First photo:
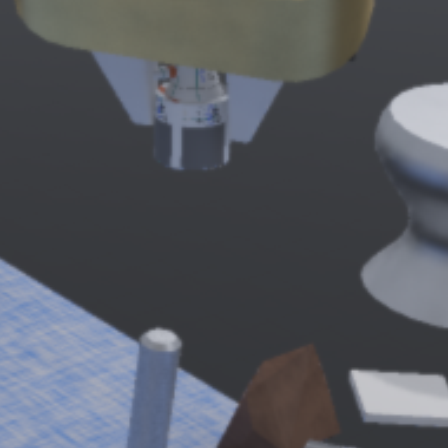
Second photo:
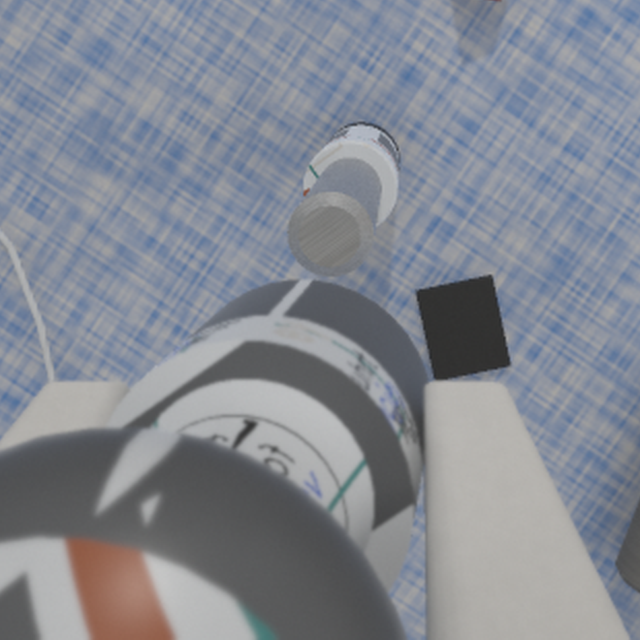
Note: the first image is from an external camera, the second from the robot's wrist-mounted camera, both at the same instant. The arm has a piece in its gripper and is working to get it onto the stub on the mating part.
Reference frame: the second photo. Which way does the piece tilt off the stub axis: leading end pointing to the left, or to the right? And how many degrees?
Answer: 5° right
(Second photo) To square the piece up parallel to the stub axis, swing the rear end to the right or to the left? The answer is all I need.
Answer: Right
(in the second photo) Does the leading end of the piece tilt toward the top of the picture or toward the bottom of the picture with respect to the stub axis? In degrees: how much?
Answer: 0°
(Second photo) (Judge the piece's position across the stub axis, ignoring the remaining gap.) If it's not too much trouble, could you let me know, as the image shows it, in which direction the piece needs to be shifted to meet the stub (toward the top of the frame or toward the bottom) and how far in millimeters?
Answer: Toward the top of the frame, 4 mm
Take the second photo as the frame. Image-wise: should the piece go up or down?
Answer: Up
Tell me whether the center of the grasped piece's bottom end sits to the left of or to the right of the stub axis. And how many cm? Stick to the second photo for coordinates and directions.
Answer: 0.3 cm right
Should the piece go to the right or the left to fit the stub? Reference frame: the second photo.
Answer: It should go to the left.
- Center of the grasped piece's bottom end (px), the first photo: (191,156)
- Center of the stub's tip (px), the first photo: (161,336)
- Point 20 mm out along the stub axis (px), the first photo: (168,283)
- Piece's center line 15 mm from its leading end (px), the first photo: (193,111)
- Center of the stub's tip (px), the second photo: (329,236)
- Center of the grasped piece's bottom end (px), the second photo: (304,404)
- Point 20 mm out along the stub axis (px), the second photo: (319,260)
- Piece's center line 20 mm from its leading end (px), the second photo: (255,492)
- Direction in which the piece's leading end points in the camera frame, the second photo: [0.09, -0.07, 0.99]
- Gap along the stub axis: 6.8 cm
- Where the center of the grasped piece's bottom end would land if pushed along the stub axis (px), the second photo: (345,263)
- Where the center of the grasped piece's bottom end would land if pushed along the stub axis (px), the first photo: (166,343)
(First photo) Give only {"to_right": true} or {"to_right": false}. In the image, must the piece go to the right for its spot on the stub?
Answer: {"to_right": false}
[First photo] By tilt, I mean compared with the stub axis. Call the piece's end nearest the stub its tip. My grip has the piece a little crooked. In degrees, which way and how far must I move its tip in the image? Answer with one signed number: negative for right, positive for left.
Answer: 5°
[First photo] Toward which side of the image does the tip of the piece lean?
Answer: Right
